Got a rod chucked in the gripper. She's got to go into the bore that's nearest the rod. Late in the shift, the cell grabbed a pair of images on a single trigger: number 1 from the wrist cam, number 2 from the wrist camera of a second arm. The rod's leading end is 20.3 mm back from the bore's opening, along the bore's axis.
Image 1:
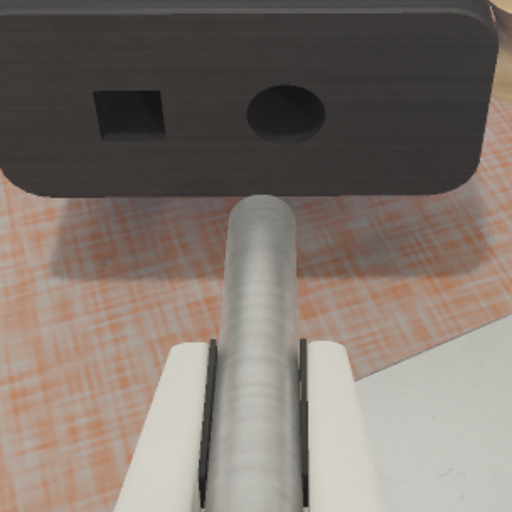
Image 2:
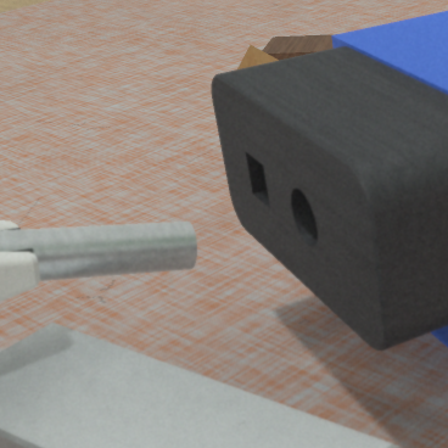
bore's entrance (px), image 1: [286, 115]
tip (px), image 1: [261, 222]
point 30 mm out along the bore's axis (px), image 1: [285, 283]
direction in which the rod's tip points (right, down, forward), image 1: [-0.03, -0.47, 0.88]
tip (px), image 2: [188, 245]
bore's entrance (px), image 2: [304, 217]
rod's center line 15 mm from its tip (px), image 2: [98, 251]
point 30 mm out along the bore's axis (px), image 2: [137, 268]
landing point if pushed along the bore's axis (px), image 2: [297, 212]
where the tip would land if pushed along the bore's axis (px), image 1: [264, 116]

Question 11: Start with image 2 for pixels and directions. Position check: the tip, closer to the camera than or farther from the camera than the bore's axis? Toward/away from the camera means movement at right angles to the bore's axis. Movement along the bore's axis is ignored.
farther

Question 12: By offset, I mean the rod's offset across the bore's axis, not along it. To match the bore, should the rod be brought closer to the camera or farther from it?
Closer

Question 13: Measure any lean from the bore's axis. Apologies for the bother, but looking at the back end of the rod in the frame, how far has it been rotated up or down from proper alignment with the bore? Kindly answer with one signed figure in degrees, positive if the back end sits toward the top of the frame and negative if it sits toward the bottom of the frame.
+13°

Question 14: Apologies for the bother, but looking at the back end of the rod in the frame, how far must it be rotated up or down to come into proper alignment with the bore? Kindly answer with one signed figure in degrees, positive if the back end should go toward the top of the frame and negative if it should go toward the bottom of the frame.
-13°

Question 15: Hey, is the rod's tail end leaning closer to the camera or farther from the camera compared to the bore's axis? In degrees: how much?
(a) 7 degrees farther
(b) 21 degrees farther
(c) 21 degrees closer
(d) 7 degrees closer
d

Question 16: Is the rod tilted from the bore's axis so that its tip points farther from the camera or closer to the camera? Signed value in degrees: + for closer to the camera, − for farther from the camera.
-7
